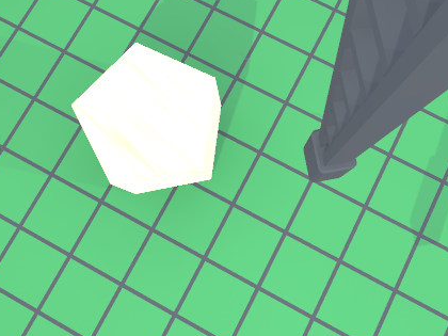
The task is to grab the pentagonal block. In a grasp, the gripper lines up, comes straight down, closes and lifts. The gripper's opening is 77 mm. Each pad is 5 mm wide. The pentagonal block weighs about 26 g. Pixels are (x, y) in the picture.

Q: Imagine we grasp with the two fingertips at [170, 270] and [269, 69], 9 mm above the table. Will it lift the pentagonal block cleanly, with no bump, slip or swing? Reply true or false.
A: false
